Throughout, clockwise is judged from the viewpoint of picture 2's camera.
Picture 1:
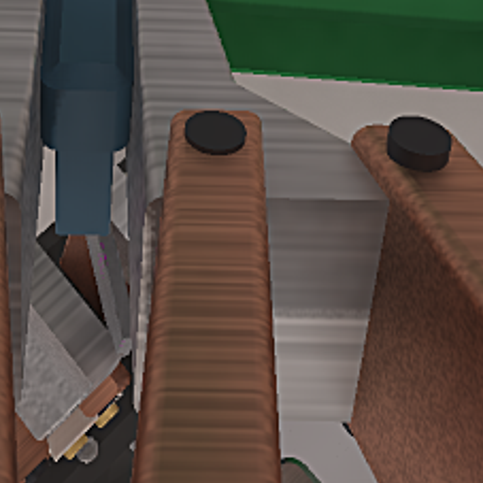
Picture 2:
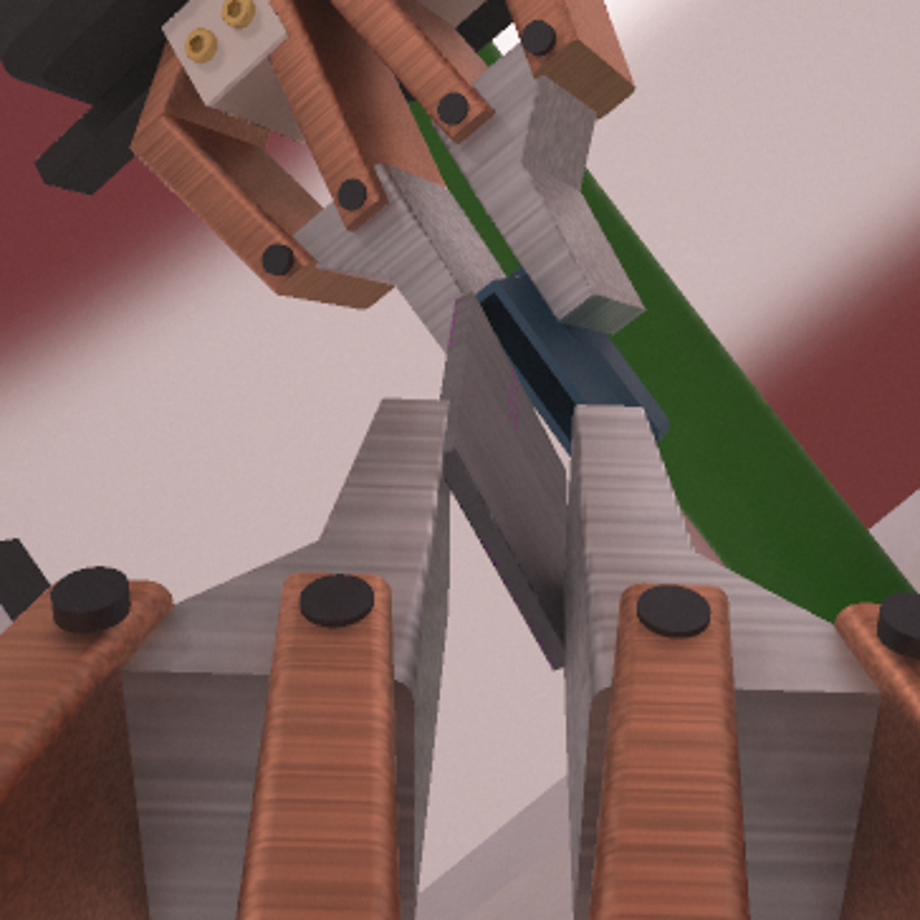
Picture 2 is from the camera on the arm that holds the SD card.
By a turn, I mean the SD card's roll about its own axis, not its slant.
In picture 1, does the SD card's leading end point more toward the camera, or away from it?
Toward
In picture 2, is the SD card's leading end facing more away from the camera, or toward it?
Away
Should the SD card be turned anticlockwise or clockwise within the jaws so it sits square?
Clockwise
